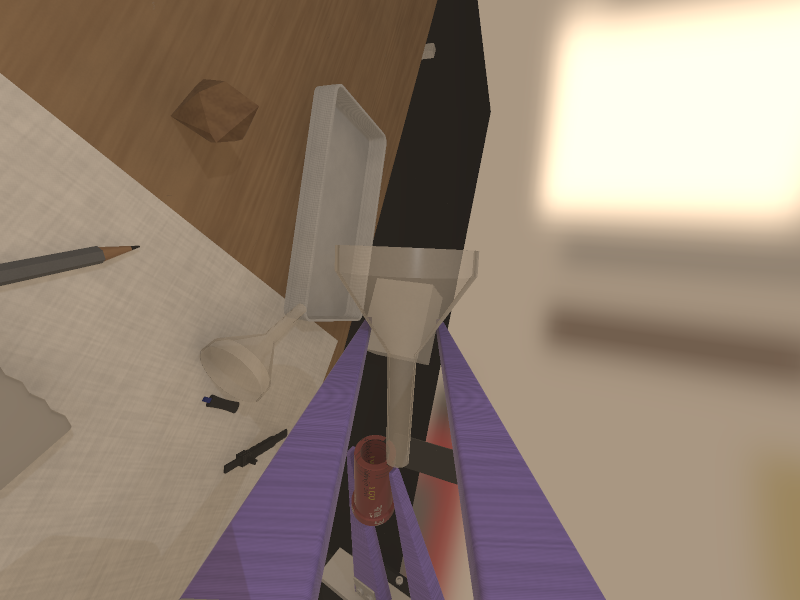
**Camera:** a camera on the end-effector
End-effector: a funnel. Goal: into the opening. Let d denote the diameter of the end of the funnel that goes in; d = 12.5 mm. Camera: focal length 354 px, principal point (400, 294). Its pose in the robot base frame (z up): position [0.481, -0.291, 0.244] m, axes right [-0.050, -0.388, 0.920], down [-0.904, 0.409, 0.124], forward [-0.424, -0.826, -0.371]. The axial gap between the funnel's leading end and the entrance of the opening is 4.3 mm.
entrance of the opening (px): (375, 451)
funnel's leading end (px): (397, 460)
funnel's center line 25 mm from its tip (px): (399, 407)
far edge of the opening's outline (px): (376, 439)
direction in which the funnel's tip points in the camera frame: [-0.04, 0.99, 0.13]
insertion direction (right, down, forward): [-0.06, 0.88, 0.46]
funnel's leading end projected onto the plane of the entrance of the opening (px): (396, 467)
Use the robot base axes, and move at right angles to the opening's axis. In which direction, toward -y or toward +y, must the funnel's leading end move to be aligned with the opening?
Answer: -y
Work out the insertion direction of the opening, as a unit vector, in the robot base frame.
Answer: [-0.99, 0.00, -0.11]
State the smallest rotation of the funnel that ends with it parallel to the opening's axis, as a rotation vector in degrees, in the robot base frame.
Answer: [-2, -9, 18]
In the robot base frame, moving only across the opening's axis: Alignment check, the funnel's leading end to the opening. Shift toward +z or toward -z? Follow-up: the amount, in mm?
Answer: -z, 12.5 mm
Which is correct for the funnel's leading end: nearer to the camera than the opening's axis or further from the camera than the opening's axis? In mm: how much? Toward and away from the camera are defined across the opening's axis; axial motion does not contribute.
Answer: nearer, 7.8 mm
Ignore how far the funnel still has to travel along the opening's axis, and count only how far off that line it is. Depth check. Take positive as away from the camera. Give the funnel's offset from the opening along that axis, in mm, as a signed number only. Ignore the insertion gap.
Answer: -7.8
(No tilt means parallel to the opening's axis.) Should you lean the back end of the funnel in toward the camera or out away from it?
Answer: toward
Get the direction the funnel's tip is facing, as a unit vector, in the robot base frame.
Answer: [-0.95, 0.32, 0.04]
